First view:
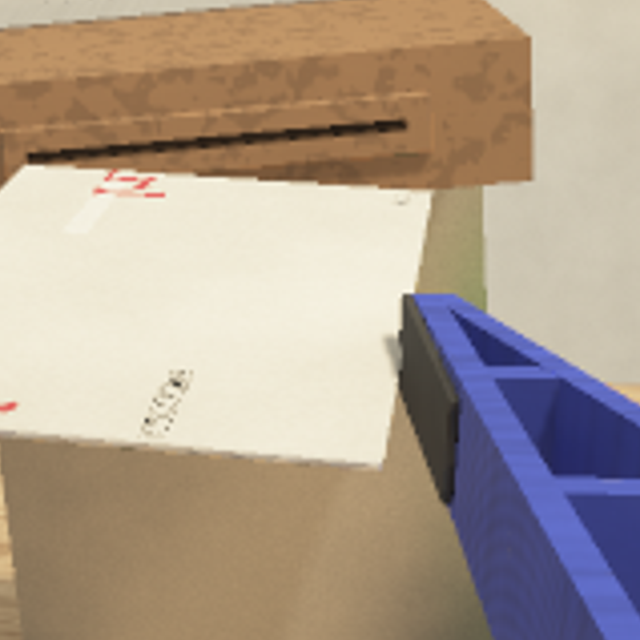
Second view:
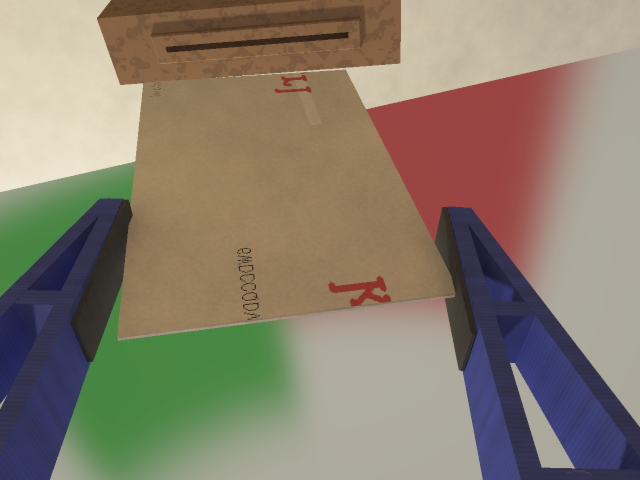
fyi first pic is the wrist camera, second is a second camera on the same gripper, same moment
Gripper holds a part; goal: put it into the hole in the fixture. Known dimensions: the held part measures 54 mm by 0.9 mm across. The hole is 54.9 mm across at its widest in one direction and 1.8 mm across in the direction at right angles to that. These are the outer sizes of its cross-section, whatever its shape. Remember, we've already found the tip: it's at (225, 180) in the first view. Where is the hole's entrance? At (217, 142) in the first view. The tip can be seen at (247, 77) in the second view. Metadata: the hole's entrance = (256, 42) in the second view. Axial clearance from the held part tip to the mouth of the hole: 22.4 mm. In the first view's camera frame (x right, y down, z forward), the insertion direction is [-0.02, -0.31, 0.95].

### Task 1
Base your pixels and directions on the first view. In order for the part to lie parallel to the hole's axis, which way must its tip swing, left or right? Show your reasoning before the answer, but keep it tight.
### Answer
Tip at (225, 180)
50 mm back along its center line: (151, 304)
If it were straight, that would be at (245, 296)
The difference has a component of 93.9 px left
At about 9.51 px/mm, that's 93.9 / 9.51 = 9.9 mm
Its rear end leans asin(9.9 / 50) = 11° that way, so its tip points right
Answer: left
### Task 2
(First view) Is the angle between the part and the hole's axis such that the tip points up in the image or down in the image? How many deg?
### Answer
1° up
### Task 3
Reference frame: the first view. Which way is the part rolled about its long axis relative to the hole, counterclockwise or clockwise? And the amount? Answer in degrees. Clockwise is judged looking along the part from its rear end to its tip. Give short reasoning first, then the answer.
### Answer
Across its tip, its midline runs from (36, 168) to (421, 193)
Matched to the hole, that would run from (38, 188) to (421, 173)
So it's rolled about 6° clockwise
Answer: 6° clockwise
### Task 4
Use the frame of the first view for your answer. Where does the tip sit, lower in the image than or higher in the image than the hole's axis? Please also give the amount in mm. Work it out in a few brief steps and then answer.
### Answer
Tip at (225, 180), hole at (217, 142)
Gap along the axis ≈ 22.4 mm
Pushed straight in, it lands at (219, 143)
Its miss has a component of 0.9 px down in the image
Scale that way ≈ 6.81 px/mm
Offset = 0.9 / 6.81 = 0.1 mm
Answer: 0.1 mm lower
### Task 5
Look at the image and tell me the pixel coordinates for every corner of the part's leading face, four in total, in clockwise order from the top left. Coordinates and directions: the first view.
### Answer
(36, 165), (421, 190), (420, 197), (36, 171)
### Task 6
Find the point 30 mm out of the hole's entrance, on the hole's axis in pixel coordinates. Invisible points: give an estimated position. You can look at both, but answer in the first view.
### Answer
(225, 194)
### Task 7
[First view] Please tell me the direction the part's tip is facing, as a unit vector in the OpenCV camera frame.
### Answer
[0.18, -0.32, 0.93]
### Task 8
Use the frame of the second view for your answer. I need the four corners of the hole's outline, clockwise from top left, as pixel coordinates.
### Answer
(167, 46), (346, 32), (346, 38), (168, 52)
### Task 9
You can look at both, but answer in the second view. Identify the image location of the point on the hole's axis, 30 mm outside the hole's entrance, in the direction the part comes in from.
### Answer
(245, 91)
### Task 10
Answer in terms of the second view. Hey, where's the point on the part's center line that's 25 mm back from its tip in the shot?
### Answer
(256, 123)
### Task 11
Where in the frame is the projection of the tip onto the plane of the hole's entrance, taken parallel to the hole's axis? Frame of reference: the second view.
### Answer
(255, 42)
